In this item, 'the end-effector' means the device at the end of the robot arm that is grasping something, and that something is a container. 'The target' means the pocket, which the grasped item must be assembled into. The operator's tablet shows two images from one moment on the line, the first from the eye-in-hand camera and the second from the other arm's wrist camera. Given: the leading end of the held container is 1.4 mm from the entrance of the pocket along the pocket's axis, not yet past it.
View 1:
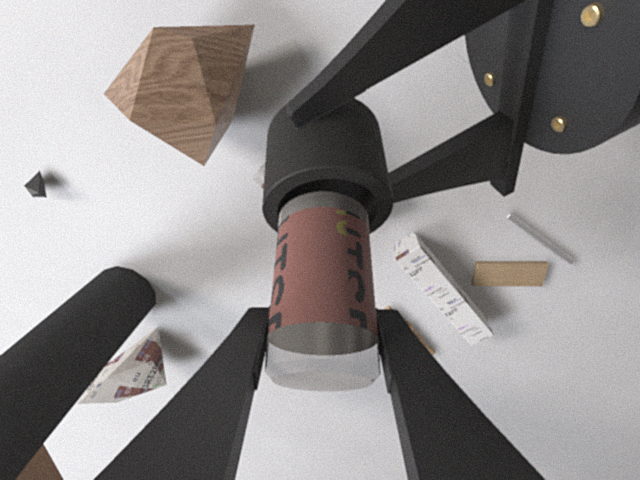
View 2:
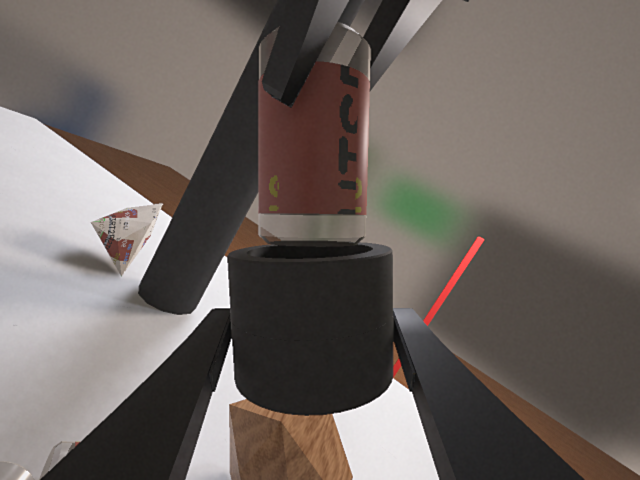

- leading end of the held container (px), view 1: (323, 216)
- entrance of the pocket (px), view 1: (327, 212)
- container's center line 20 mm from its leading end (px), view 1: (323, 274)
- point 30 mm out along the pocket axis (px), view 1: (332, 305)
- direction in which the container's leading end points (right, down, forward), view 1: [0.03, -0.84, 0.54]
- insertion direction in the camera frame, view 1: [-0.02, -0.86, 0.52]
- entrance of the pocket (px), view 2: (309, 249)
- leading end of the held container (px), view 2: (311, 243)
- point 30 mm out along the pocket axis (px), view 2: (305, 125)
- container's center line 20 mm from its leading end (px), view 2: (313, 162)
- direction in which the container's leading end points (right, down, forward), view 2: [-0.01, 1.00, 0.07]
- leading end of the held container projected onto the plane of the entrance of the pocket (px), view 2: (312, 248)
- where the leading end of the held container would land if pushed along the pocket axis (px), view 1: (323, 212)
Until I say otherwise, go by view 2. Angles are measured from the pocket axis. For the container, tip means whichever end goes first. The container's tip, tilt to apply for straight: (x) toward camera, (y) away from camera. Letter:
y
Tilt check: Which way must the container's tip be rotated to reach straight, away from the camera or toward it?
The tip must be rotated 2° away from the camera.
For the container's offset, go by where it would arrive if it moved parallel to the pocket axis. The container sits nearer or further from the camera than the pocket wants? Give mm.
Further, 1.2 mm.
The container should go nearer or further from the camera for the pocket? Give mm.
Nearer, 1.2 mm.
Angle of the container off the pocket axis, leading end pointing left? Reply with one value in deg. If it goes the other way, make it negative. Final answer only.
3
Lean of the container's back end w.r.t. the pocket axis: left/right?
right
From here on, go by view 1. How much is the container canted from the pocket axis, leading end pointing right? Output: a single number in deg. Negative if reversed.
3
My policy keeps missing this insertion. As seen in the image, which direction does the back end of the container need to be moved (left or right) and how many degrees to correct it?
Right, 3 degrees
